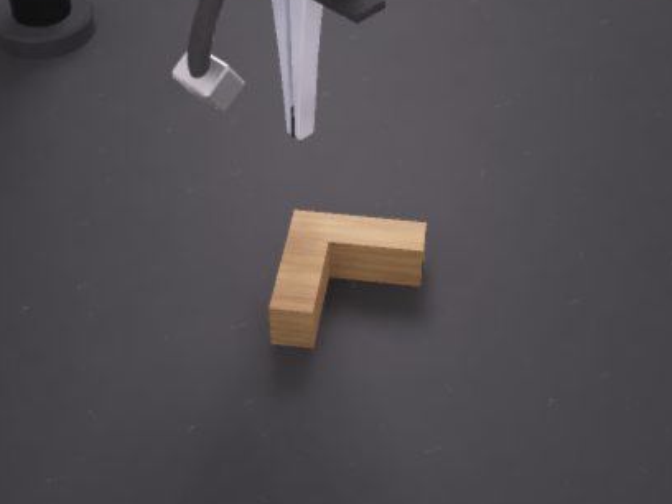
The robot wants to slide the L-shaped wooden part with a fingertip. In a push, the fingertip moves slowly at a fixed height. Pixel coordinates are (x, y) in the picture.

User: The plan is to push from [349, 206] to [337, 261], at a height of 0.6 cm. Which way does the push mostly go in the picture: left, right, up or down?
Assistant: down

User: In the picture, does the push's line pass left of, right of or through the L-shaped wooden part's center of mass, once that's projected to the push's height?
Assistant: Through it

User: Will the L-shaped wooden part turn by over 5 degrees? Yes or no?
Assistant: No
